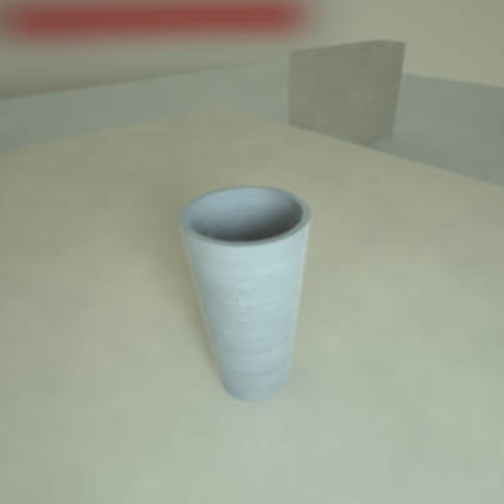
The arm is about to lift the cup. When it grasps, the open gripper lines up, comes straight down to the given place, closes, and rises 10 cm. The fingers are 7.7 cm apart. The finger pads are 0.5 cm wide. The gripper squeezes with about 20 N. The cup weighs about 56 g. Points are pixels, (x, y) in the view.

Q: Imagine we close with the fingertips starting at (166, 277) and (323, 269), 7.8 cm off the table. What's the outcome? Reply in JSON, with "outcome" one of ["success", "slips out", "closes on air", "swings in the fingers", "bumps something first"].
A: {"outcome": "success"}
